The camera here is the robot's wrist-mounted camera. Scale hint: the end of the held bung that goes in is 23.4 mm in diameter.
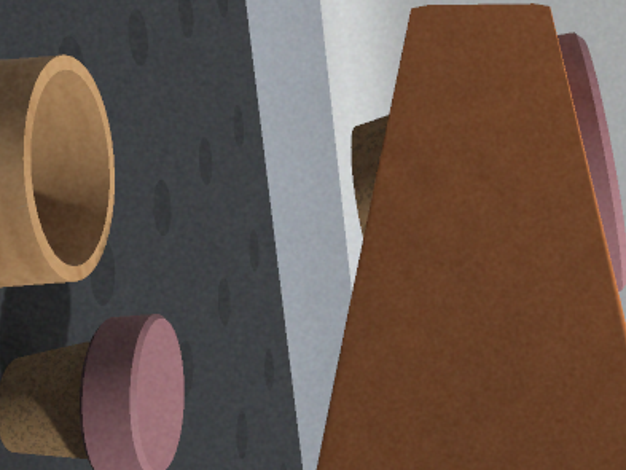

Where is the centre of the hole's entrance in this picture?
(73, 167)
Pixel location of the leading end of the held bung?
(367, 199)
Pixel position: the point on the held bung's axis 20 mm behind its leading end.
(523, 172)
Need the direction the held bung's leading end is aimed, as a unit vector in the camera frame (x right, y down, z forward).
[-0.98, 0.17, 0.03]
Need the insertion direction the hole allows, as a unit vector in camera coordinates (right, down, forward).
[-1.00, 0.08, 0.02]
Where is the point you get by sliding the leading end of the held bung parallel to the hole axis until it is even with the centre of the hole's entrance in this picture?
(101, 220)
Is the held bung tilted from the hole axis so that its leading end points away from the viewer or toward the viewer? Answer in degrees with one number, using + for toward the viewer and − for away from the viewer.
-1
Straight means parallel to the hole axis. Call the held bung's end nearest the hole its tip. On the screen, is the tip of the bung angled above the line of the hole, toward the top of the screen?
No
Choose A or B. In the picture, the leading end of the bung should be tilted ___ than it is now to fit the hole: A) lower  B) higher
B
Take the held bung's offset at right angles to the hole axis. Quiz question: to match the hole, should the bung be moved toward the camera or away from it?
Toward it
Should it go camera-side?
Yes.
